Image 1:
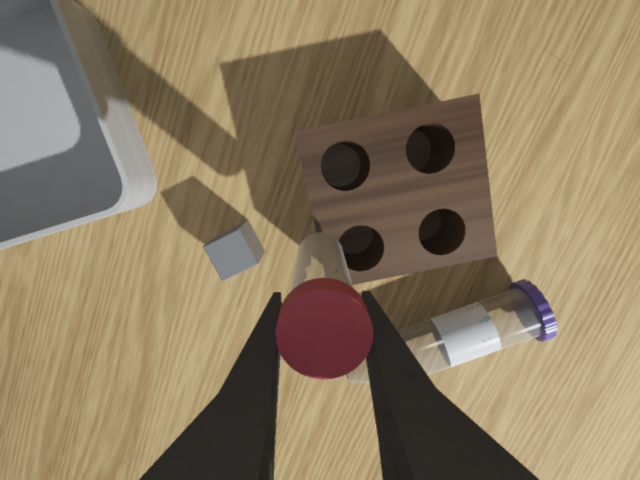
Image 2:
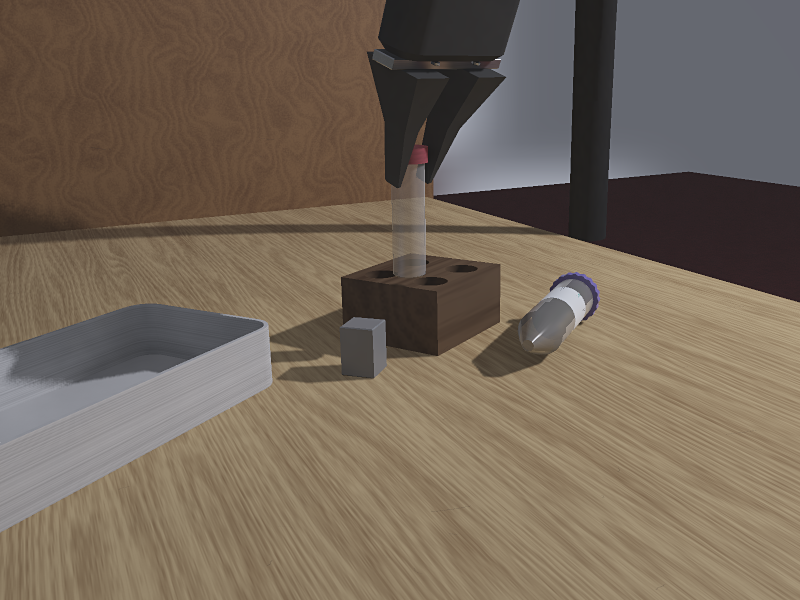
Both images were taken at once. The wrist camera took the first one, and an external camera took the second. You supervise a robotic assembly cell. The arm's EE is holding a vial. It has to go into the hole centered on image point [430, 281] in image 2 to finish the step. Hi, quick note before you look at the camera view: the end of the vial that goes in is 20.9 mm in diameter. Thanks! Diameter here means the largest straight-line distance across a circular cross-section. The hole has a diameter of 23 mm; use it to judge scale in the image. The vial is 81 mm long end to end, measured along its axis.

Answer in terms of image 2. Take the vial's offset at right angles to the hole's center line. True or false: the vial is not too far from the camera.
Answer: True

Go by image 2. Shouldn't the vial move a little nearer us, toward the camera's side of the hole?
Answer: No

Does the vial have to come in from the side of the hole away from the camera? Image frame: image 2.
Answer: No

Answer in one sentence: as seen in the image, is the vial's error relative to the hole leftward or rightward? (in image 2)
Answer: Its error is leftward.

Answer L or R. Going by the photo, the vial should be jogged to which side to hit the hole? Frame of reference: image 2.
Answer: R

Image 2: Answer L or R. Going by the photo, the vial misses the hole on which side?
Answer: L
